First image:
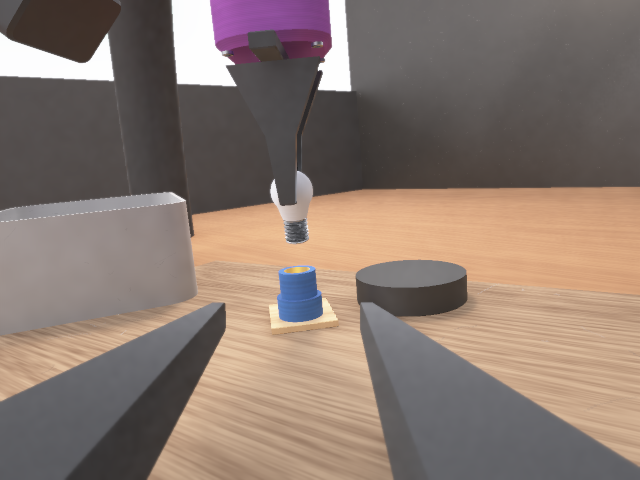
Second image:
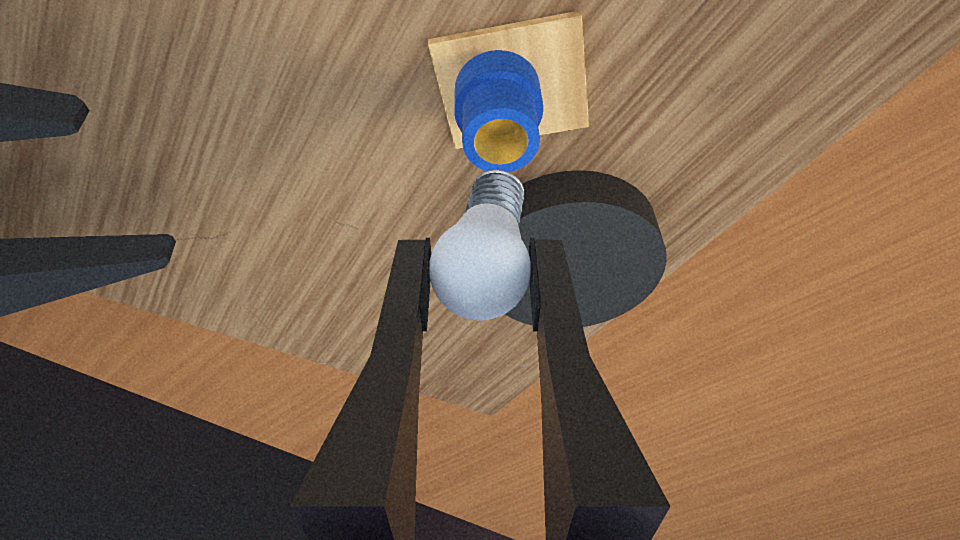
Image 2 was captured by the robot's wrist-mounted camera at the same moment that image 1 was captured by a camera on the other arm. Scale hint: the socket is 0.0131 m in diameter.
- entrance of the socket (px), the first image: [296, 269]
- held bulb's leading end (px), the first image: [297, 240]
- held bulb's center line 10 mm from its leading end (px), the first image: [295, 221]
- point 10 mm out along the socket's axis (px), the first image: [295, 250]
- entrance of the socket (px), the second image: [501, 142]
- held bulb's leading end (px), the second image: [498, 189]
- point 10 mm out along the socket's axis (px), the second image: [503, 168]
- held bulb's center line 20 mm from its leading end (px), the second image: [484, 252]
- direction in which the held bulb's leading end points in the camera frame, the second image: [0.17, -0.72, 0.67]
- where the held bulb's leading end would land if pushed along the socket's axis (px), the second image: [496, 148]
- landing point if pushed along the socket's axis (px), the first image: [300, 270]
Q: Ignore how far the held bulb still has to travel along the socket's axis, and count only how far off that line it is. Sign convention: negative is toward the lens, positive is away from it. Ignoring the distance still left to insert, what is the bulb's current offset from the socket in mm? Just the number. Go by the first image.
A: -1.3
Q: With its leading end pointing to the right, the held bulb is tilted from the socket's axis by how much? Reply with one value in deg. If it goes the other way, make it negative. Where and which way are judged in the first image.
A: 1.3
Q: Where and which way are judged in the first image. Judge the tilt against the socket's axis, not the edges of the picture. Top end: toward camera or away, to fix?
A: away
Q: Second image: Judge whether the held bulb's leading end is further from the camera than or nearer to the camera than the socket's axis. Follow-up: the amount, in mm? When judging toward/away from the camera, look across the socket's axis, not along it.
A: 1.7 mm further
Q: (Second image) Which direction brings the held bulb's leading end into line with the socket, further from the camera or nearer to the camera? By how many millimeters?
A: 1.7 mm nearer
